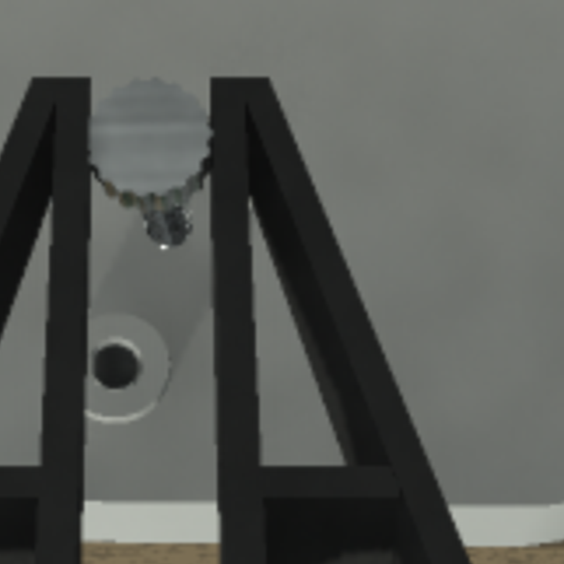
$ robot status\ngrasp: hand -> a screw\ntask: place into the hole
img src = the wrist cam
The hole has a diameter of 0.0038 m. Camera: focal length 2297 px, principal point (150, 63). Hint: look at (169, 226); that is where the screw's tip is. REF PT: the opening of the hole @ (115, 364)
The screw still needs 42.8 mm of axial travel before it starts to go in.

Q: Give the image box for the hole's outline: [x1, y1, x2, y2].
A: [92, 342, 138, 387]
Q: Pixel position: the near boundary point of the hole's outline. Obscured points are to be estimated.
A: (117, 387)
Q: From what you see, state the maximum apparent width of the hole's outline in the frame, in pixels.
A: 46
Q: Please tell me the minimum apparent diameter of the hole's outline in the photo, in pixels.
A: 44
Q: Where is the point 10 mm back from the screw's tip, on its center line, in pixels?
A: (157, 175)
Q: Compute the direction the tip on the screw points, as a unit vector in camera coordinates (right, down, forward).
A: [0.08, 0.37, 0.93]
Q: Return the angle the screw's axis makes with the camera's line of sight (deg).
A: 18.0
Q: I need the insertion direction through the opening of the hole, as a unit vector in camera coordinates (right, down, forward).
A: [0.03, 0.40, 0.91]
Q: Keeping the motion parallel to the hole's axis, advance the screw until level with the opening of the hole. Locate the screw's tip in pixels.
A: (183, 406)
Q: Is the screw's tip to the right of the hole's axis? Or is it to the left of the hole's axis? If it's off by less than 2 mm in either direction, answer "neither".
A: right
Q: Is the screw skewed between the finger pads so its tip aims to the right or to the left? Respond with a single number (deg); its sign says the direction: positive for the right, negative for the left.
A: 4.6
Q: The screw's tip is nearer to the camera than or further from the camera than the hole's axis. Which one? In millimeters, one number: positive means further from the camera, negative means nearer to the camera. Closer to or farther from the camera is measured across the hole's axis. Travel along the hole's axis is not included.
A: -4.1
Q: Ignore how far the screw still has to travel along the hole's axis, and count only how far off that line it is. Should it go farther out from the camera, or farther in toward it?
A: Farther out from the camera, 4.1 mm.
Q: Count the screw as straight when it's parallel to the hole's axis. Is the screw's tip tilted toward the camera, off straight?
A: No.
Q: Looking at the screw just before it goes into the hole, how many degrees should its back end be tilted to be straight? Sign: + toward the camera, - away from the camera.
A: -1.8°
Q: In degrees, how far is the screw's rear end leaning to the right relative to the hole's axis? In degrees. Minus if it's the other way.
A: -2.9
